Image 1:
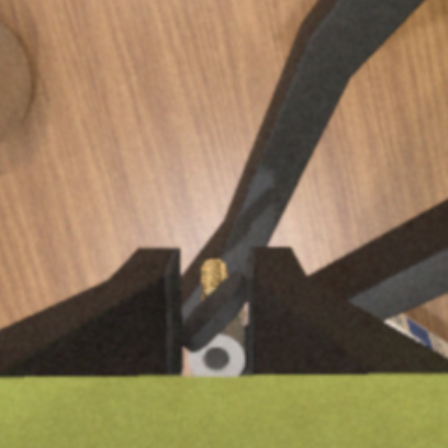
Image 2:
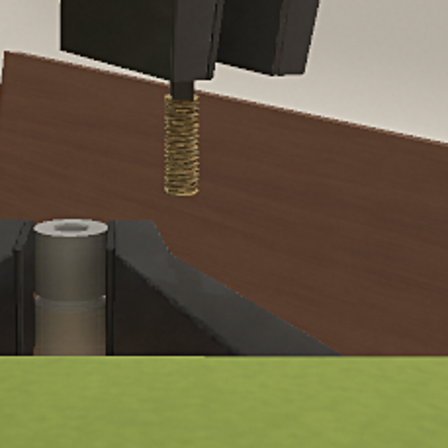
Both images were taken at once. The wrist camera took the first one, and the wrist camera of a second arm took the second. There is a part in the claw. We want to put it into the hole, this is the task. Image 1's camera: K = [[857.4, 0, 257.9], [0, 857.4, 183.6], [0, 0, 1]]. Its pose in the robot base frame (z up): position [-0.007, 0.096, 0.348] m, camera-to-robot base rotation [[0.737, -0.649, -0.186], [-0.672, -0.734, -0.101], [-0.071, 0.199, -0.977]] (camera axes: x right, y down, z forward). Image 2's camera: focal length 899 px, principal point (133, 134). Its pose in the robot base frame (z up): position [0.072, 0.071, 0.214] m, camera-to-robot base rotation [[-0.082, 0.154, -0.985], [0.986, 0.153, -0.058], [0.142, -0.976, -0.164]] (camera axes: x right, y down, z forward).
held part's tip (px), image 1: (214, 270)
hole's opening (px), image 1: (216, 359)
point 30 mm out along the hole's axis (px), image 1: (209, 441)
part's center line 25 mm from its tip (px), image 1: (215, 325)
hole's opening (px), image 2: (71, 227)
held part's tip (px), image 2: (181, 191)
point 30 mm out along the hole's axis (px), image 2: (71, 48)
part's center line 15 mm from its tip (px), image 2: (181, 89)
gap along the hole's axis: 9.9 mm
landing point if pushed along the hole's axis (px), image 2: (180, 258)
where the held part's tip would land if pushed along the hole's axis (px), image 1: (216, 250)
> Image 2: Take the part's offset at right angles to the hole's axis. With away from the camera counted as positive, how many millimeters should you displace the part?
19.4 mm
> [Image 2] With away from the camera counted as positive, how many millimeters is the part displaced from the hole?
-19.4 mm
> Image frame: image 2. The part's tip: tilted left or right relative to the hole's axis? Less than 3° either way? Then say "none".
none
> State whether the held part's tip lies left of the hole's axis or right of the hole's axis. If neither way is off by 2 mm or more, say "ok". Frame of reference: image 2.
right
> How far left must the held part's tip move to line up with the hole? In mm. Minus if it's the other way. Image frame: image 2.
17.1
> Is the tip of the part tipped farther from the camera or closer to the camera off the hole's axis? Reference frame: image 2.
farther
